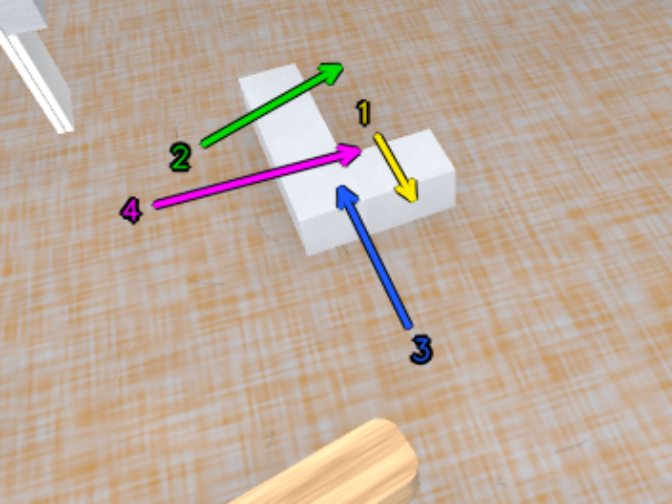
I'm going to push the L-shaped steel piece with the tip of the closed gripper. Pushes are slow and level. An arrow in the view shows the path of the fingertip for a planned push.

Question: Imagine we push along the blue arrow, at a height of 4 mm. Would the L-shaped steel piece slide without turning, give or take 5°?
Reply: Yes.
